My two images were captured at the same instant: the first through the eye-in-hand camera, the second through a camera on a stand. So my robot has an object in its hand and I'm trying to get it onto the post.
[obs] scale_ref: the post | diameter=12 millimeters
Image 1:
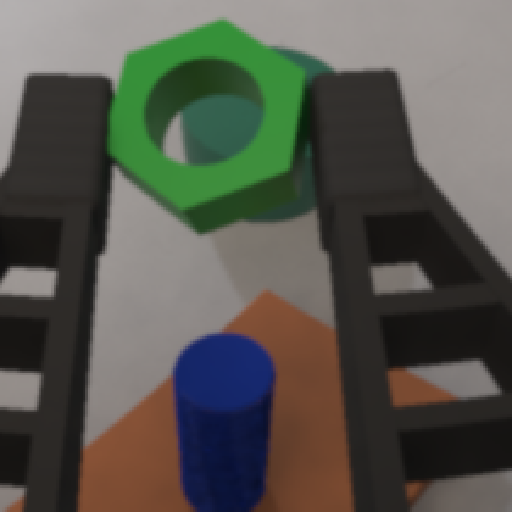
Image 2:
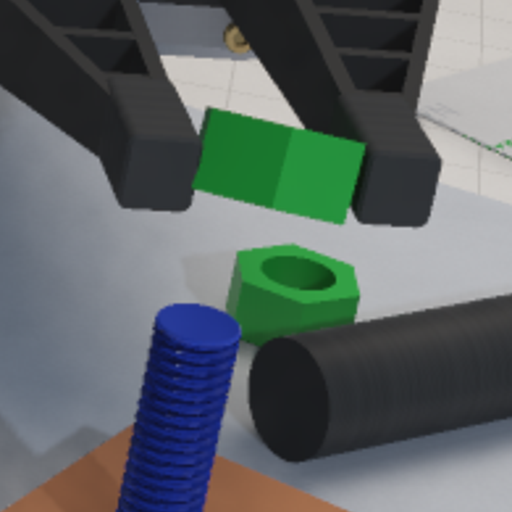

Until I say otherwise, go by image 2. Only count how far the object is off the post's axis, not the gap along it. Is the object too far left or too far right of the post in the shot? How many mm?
Right, 5.0 mm
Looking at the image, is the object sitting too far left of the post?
No
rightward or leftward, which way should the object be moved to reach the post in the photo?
leftward
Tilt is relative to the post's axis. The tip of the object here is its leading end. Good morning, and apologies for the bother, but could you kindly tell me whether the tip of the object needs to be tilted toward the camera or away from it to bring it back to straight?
Away
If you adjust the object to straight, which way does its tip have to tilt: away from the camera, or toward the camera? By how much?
Away from the camera, 22 degrees
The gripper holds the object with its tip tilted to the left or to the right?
The tip is tilted to the left.
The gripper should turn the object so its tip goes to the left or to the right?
So the tip goes to the right.
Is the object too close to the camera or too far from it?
Too close
